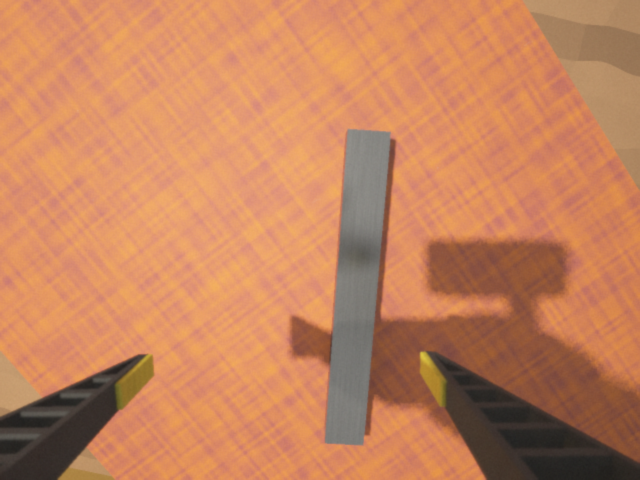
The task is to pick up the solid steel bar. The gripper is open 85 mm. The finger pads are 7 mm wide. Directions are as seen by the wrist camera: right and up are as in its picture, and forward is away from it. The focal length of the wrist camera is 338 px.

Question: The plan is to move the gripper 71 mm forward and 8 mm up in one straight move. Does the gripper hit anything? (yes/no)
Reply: no

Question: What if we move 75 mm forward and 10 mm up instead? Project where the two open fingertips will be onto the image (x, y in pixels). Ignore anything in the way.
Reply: (222, 295) and (379, 293)

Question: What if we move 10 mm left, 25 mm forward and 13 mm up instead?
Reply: (160, 309) and (377, 307)

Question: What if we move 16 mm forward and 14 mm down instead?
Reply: (175, 387) and (407, 385)

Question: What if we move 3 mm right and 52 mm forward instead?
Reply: (215, 323) and (394, 322)
